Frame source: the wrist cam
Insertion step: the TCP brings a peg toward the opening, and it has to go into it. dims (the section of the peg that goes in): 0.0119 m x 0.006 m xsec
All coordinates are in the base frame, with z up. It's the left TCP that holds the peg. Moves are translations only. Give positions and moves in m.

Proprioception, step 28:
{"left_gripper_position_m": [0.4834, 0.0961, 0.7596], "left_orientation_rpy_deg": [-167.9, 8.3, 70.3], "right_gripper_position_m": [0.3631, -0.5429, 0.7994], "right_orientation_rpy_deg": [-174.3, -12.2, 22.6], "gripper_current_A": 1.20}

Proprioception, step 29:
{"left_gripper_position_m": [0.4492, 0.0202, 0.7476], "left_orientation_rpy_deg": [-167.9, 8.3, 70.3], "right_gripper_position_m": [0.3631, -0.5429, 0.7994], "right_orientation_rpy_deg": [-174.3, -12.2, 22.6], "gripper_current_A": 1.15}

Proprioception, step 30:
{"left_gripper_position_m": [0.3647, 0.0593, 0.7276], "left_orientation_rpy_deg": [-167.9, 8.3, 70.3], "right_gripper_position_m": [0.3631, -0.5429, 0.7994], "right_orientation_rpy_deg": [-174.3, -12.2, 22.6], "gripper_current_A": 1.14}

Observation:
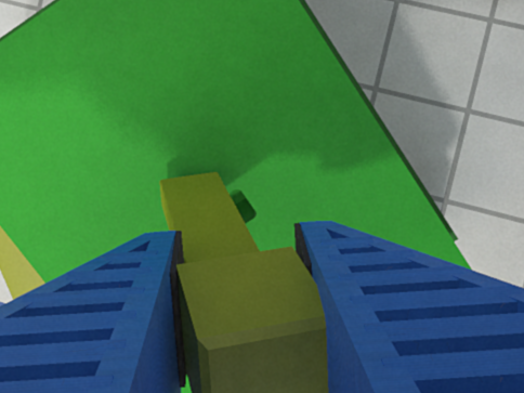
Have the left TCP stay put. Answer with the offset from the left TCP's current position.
[0.0000, 0.0000, 0.0000]
